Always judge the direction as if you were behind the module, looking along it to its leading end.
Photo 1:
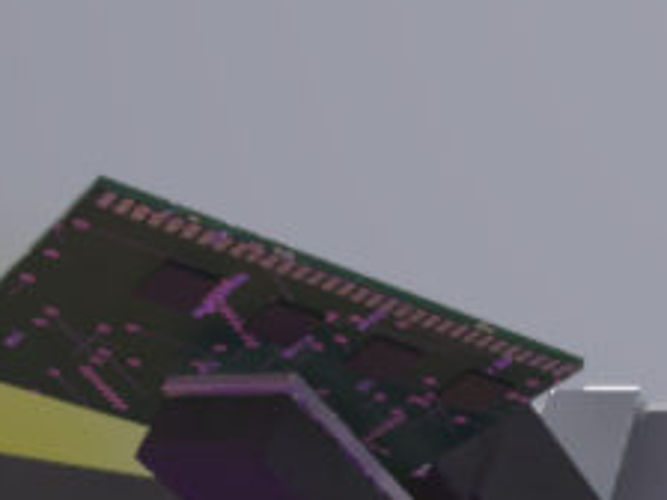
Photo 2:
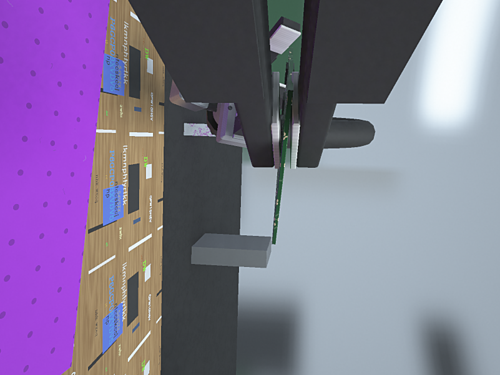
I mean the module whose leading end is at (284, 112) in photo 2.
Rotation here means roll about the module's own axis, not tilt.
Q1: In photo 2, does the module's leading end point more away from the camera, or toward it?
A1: away
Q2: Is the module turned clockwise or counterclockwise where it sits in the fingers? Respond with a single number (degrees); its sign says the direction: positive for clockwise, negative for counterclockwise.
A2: 5
